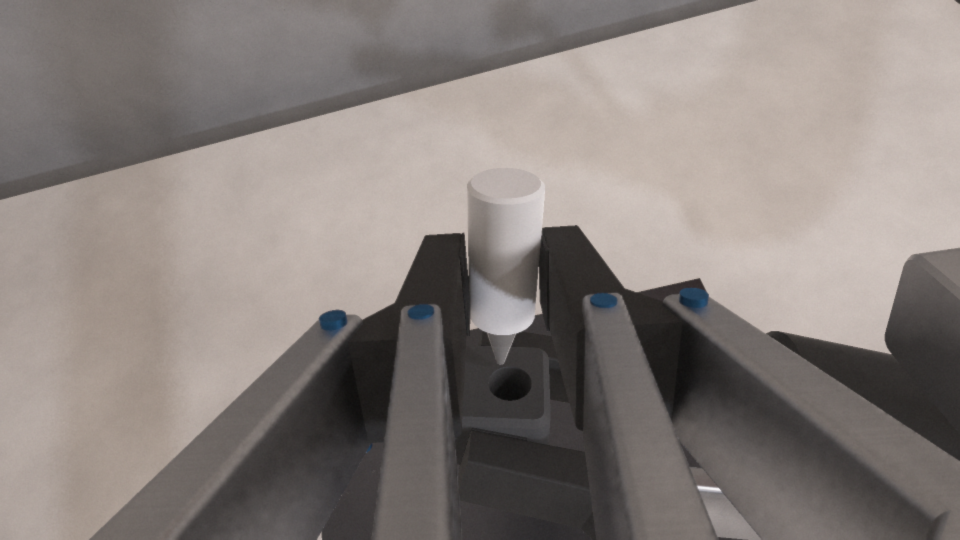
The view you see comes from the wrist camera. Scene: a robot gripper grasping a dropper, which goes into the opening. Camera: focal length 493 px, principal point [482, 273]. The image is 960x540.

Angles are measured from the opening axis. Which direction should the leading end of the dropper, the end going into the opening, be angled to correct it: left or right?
right
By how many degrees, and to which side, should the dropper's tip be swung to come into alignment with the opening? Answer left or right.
2 degrees, right
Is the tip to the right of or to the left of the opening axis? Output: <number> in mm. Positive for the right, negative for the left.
-2.8
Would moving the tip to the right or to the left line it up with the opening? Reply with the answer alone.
Right
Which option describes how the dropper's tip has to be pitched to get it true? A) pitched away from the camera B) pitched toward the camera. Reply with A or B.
A
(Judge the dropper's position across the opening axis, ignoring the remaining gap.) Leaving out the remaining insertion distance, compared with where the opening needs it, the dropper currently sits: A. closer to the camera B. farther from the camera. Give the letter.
B
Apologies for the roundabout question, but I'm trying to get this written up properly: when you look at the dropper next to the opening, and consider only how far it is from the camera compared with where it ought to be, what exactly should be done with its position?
Move it closer to the camera
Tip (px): [500, 362]
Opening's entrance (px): [509, 383]
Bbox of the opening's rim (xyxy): [488, 366, 531, 400]
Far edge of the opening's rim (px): [509, 366]
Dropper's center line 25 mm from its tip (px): [502, 298]
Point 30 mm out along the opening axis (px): [509, 309]
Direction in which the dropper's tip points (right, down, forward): [0.00, 0.81, 0.59]
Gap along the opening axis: 3.3 mm
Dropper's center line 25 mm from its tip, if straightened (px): [498, 300]
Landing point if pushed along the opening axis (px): [500, 369]
